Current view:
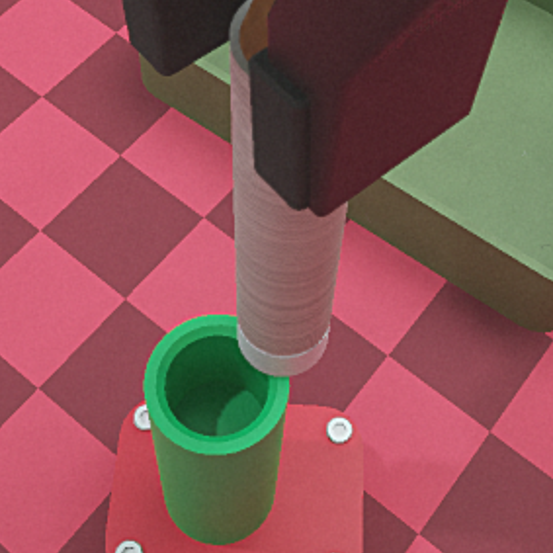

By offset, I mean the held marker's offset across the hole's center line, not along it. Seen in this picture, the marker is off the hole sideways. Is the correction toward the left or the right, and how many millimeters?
Toward the left, 10.5 mm

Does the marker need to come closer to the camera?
Yes.

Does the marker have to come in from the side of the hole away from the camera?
Yes

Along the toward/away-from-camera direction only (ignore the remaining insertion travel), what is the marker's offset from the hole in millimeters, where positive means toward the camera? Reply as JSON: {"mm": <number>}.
{"mm": -8.3}
